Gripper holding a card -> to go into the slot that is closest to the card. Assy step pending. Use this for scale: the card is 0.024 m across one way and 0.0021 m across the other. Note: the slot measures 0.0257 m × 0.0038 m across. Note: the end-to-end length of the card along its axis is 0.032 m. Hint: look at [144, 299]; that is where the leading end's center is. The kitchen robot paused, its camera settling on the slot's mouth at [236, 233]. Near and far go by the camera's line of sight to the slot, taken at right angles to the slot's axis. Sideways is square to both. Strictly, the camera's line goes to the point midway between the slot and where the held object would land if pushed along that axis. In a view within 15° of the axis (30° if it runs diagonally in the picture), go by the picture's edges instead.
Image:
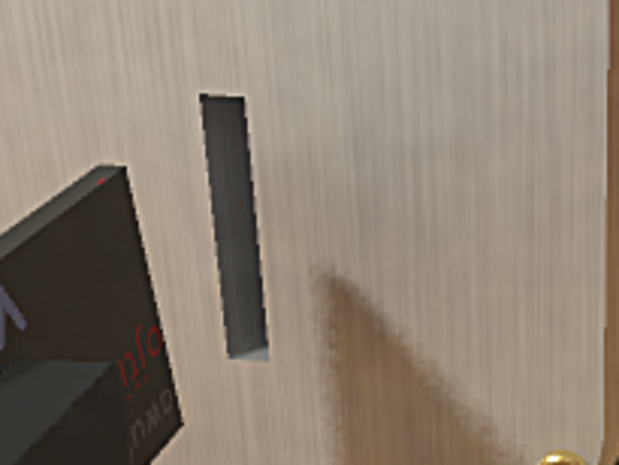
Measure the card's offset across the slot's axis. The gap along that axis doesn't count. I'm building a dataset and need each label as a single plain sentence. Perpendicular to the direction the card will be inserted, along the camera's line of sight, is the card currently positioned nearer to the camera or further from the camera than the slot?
It is positioned further from the camera.
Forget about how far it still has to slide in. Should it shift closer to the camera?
Yes
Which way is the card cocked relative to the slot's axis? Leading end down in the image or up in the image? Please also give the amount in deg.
up, 1°
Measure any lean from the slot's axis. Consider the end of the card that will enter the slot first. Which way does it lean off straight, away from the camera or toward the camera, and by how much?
Toward the camera, 3°
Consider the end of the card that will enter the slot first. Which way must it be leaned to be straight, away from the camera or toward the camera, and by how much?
Away from the camera, 3°
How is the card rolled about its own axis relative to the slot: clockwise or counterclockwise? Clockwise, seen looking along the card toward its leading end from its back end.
counterclockwise
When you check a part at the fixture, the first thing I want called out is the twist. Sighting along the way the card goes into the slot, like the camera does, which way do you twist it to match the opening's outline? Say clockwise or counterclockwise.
clockwise
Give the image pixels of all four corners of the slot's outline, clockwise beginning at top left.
[199, 93], [244, 97], [270, 361], [227, 359]
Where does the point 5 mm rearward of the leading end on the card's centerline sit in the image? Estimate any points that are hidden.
[114, 327]
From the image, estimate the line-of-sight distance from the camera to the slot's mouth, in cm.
14.2 cm
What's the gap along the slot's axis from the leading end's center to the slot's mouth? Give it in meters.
0.0117 m
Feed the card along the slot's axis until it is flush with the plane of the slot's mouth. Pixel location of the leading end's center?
[203, 247]
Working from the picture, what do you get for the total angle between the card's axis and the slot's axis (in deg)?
3°
